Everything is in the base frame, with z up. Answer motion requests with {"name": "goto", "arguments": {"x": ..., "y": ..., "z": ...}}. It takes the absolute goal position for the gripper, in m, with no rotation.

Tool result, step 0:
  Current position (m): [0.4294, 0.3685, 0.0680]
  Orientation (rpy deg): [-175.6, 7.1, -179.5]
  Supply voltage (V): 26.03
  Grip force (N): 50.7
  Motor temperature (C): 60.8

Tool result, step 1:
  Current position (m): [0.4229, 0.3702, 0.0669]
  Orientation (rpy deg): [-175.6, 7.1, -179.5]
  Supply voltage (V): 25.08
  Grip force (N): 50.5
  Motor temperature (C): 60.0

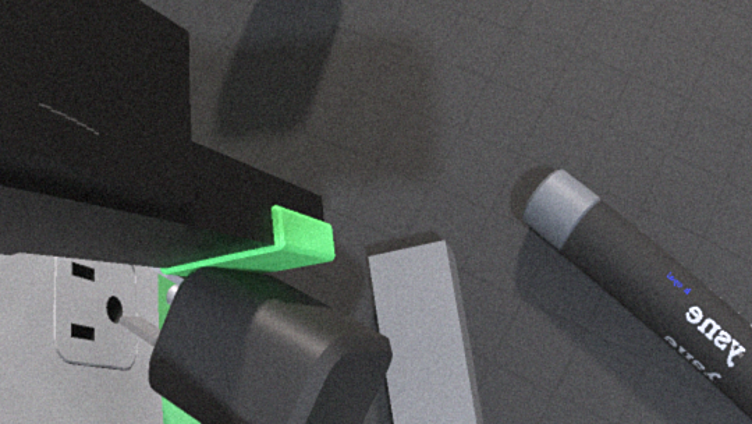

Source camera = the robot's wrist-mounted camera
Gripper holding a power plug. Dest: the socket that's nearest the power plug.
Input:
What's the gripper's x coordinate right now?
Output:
0.4229
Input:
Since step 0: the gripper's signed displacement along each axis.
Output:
[-0.0065, 0.0017, -0.0011]
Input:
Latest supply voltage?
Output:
25.08 V
